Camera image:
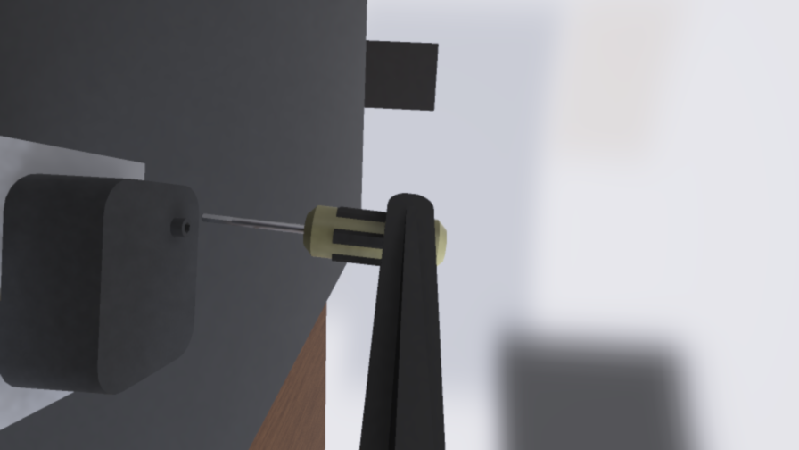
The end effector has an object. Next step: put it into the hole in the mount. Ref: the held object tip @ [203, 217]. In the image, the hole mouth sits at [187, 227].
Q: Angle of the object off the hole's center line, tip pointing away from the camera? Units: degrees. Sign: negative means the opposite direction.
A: -5
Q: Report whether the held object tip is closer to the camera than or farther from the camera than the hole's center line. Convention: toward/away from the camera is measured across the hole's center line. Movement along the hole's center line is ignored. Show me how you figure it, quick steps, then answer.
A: Tip at [203, 217], hole at [187, 227]
Gap along the axis ≈ 0.9 mm
Pushed straight in, it lands at [200, 217]
Its miss has a component of 12.6 px farther from the camera
Scale that way ≈ 1.55 px/mm
Offset = 12.6 / 1.55 = 8.1 mm
Final answer: Farther
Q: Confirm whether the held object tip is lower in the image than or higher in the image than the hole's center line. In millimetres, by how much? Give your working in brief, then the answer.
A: Tip at [203, 217], hole at [187, 227]
Gap along the axis ≈ 0.9 mm
Pushed straight in, it lands at [200, 217]
Its miss has a component of 11.1 px up in the image
Scale that way ≈ 3.06 px/mm
Offset = 11.1 / 3.06 = 3.6 mm
Final answer: Higher, 3.6 mm
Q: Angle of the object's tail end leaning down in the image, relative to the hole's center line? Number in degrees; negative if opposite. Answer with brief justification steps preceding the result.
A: Tip at [203, 217]
50 mm back along its center line: [351, 234]
If it were straight, that would be at [350, 226]
The difference has a component of 8.6 px down in the image
At about 2.97 px/mm, that's 8.6 / 2.97 = 2.9 mm
Its tail end leans asin(2.9 / 50) = 3° that way, so its tip points up in the image
Final answer: 3
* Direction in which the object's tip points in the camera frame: [-0.99, -0.12, -0.04]
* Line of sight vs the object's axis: 68°
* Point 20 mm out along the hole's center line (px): [249, 231]
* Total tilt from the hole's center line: 6°
